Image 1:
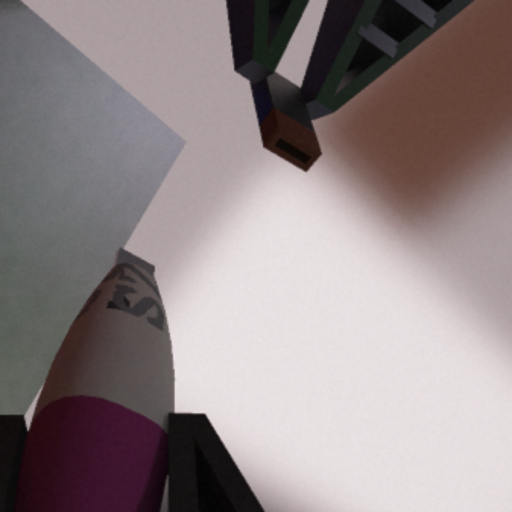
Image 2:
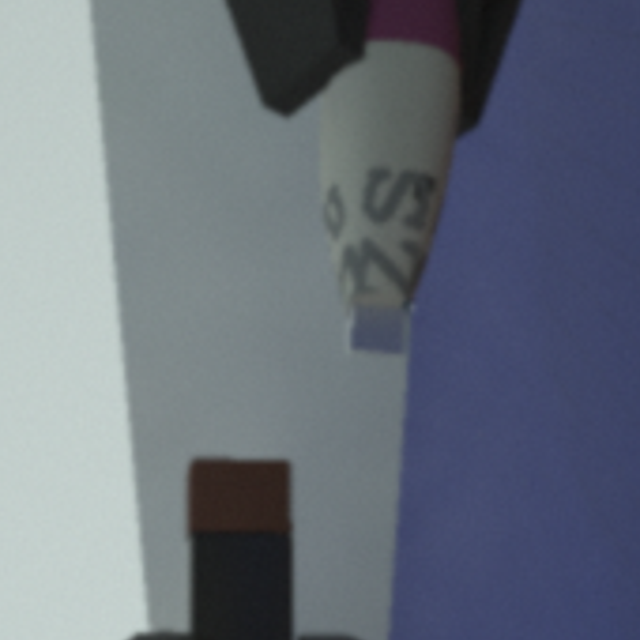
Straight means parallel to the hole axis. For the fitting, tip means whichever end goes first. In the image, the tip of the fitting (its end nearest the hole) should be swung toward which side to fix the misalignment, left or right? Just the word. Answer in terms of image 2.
right
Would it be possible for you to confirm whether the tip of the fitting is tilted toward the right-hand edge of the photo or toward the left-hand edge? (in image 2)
It is tilted toward the left-hand edge.
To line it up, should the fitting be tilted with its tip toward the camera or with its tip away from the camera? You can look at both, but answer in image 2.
Tilt it 3.6° with its tip away from the camera.
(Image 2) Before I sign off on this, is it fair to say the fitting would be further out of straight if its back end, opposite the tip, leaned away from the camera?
Yes
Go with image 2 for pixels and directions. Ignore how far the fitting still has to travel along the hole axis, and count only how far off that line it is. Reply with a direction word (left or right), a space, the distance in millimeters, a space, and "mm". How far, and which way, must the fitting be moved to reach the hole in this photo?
left 13.4 mm
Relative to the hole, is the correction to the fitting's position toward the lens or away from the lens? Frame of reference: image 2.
Toward the lens
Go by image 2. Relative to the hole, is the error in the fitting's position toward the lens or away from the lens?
Away from the lens
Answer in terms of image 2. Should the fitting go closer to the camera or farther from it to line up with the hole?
Closer
